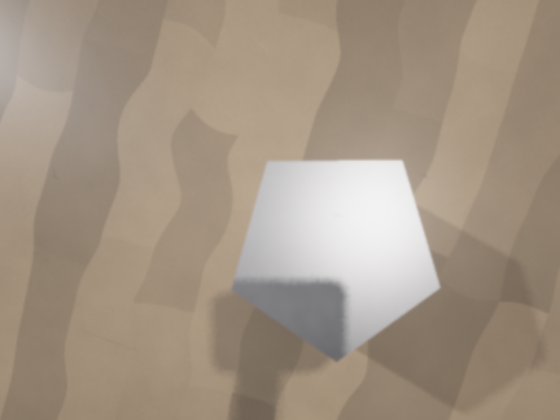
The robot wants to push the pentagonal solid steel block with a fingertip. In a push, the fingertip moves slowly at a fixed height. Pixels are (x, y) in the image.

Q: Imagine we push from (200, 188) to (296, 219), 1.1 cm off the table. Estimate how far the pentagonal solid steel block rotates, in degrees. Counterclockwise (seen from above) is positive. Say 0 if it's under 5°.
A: -10
